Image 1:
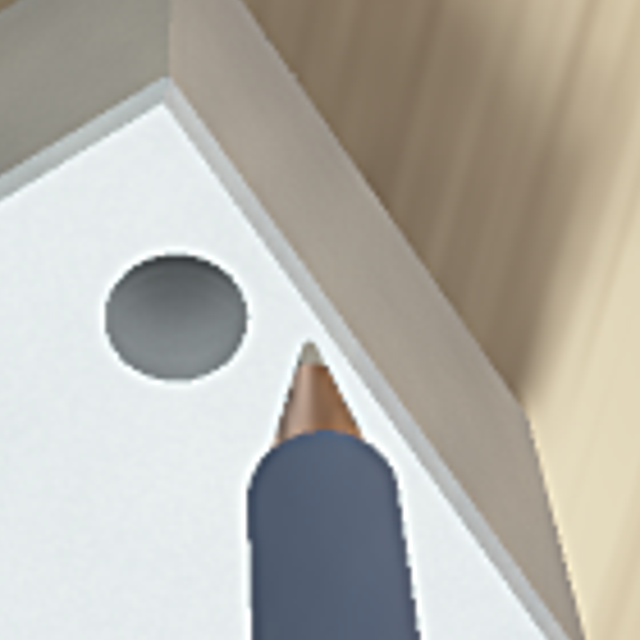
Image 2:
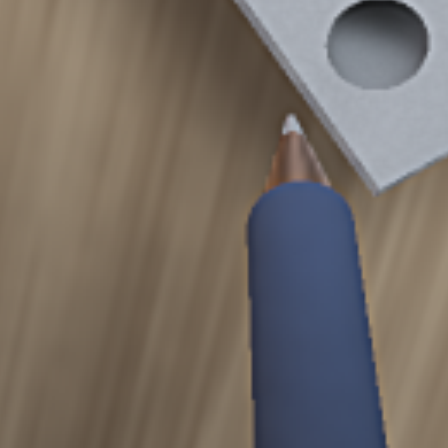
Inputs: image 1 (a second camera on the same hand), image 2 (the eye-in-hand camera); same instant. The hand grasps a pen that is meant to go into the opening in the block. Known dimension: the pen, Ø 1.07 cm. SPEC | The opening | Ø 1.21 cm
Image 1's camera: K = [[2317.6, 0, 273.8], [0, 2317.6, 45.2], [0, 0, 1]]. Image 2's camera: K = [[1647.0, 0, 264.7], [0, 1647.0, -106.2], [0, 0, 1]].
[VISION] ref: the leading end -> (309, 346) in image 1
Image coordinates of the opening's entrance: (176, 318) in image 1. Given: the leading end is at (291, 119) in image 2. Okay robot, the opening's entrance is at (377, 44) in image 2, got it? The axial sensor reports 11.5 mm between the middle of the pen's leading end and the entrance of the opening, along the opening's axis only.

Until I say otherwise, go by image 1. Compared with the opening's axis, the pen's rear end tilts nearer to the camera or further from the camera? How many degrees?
0°
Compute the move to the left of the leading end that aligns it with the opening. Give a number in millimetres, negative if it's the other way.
10.7
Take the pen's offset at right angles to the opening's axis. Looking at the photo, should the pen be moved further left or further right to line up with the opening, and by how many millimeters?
Further left, 10.7 mm
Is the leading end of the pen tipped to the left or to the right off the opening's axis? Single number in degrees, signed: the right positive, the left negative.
0
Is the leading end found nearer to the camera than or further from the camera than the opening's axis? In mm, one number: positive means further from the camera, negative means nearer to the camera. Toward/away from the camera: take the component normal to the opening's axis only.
-3.2
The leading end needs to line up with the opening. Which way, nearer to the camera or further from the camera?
Further
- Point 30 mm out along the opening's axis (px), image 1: (171, 515)
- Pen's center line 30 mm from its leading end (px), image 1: (328, 562)
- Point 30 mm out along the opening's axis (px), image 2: (405, 177)
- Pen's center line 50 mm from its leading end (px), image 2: (317, 414)
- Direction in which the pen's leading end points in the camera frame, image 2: [-0.03, -0.36, 0.93]
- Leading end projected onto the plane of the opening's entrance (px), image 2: (286, 72)
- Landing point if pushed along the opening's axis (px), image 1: (303, 280)
